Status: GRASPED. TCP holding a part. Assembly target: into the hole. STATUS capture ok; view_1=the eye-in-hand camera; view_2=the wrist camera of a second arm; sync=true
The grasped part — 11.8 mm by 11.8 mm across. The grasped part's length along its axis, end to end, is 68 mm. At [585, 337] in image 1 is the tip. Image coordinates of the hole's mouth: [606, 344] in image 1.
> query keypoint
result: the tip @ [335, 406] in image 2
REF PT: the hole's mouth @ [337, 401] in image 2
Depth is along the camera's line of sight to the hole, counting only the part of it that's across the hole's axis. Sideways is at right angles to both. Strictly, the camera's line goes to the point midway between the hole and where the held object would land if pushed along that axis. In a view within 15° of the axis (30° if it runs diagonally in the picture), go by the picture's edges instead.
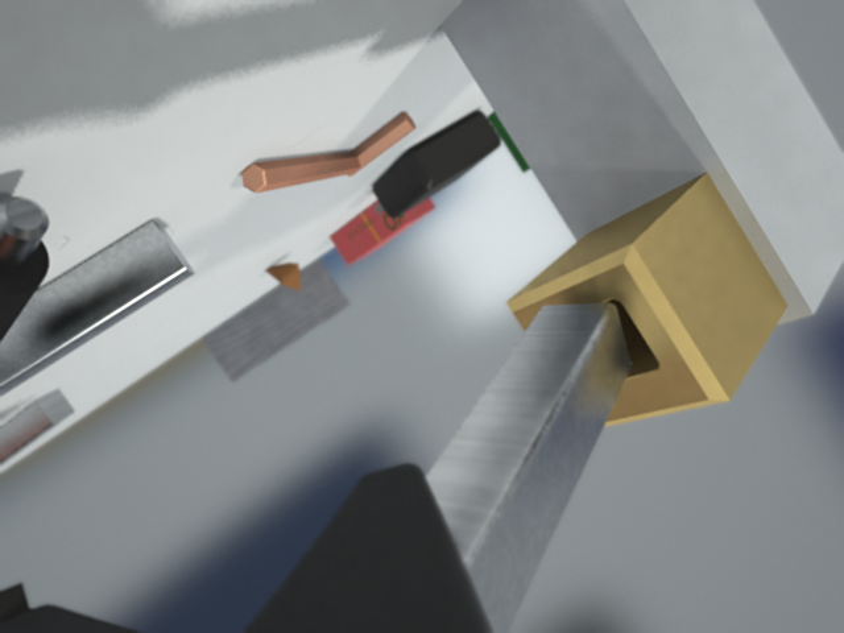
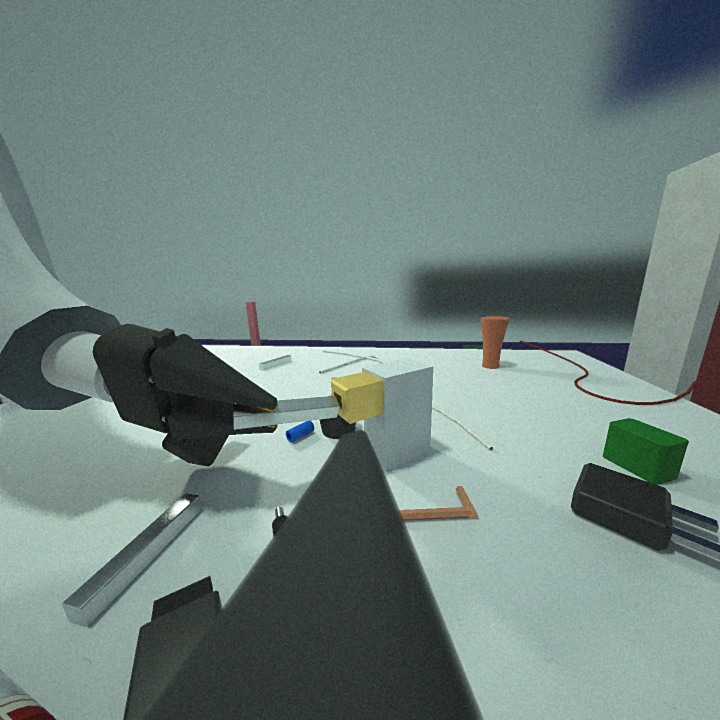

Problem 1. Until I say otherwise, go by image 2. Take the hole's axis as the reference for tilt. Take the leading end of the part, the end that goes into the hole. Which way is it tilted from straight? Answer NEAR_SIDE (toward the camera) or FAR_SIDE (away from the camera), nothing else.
NEAR_SIDE
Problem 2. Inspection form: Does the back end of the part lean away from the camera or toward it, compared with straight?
The back end leans 2° away from the camera.
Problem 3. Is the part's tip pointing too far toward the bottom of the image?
Yes
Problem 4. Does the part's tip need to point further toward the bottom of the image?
No
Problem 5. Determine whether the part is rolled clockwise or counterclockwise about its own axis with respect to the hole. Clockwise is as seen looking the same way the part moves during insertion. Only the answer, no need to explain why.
clockwise
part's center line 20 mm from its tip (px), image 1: [535, 425]
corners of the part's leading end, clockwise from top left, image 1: [539, 305], [615, 302], [633, 370], [559, 368]
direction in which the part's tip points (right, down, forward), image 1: [0.49, -0.54, 0.68]
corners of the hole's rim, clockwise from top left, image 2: [333, 391], [341, 396], [342, 412], [334, 406]
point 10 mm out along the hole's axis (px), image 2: [325, 405]
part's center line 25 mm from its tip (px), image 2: [301, 409]
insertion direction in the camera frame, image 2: [0.86, -0.16, 0.49]
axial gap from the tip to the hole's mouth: 0.0023 m
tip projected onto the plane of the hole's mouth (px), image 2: [338, 405]
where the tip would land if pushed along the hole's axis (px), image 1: [592, 330]
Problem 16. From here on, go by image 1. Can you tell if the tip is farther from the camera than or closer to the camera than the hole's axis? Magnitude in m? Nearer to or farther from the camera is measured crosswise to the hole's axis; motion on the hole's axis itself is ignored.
0.0005 m closer
